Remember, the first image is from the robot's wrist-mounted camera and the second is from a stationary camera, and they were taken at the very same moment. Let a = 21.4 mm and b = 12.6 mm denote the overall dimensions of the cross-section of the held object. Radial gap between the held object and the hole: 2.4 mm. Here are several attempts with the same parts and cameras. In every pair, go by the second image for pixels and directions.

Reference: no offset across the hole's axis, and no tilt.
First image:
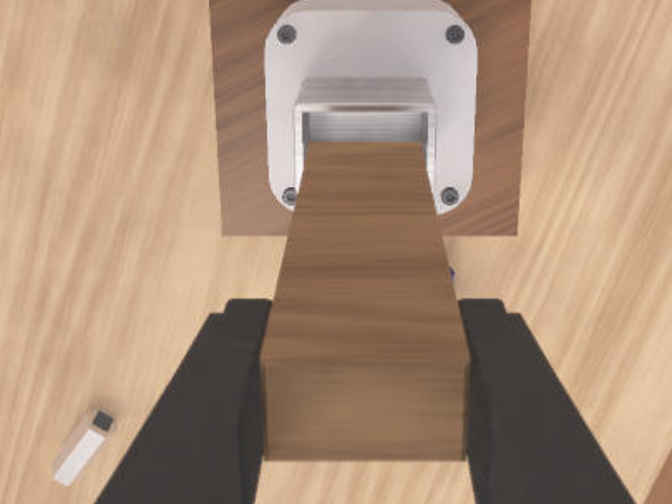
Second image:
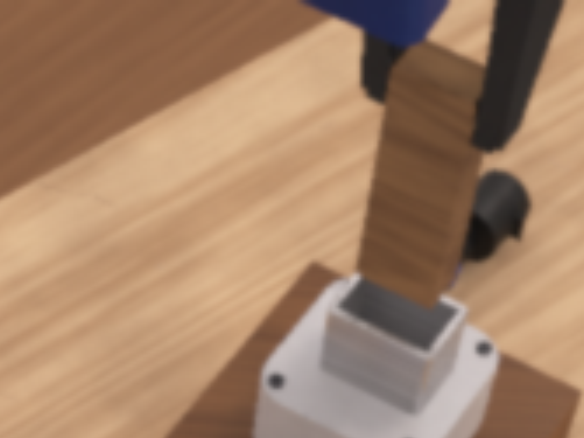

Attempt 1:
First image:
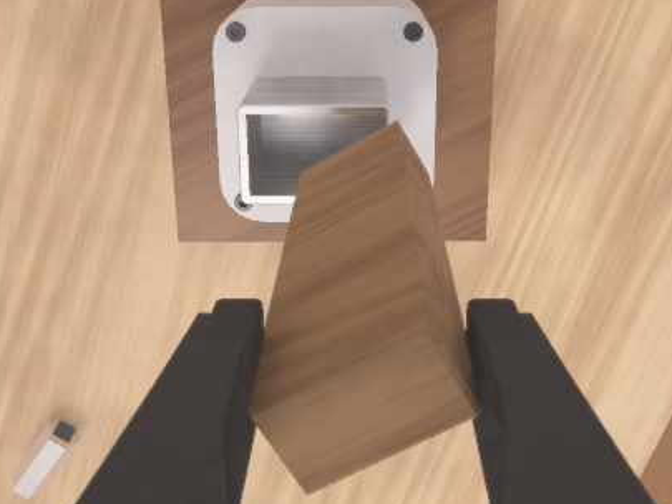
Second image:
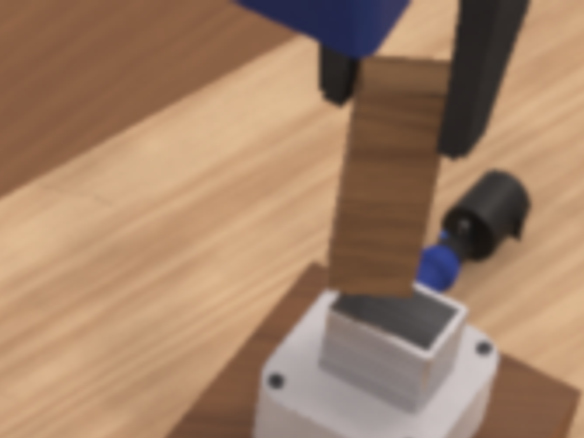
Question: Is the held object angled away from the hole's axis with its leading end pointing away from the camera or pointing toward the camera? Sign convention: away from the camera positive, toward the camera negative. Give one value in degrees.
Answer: 0.4

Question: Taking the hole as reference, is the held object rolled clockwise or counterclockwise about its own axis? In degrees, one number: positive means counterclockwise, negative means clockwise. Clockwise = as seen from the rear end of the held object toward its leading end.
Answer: 29.6

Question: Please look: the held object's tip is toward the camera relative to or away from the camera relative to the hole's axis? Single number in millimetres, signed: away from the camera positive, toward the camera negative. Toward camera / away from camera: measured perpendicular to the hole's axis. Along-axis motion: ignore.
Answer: 5

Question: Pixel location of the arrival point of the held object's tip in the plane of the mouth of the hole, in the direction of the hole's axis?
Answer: [367, 286]

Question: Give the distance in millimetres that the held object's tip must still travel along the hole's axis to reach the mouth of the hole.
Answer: 3 mm
